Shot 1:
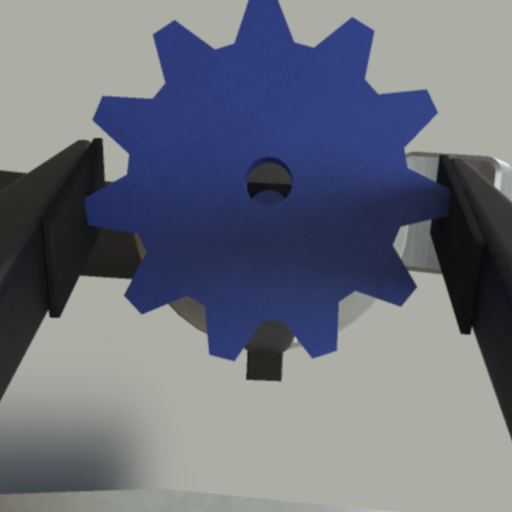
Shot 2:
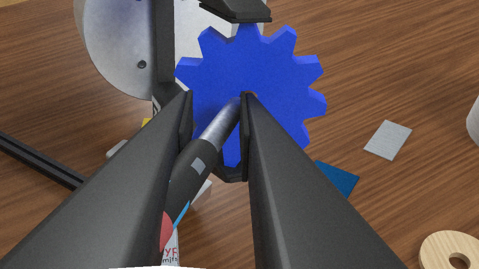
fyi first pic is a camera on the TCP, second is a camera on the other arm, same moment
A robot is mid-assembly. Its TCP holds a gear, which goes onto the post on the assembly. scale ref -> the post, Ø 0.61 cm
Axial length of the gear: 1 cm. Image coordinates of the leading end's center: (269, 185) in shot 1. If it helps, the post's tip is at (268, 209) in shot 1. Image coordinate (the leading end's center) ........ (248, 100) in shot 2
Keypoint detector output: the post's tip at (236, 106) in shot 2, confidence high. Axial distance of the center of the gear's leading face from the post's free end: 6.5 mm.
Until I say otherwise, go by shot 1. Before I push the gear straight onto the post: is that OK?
No. Swing the gear's tail end 11 degrees toward the top of the picture, pivoting on its leading end. Shift the gear 2.1 mm toward the bottom of the picture. Then slide it straight on.
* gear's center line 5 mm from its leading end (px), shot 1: (268, 183)
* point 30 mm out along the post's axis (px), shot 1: (270, 152)
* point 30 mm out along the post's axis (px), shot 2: (257, 77)
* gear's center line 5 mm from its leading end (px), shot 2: (248, 95)
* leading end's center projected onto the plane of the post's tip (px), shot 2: (243, 107)
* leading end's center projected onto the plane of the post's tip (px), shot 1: (269, 196)
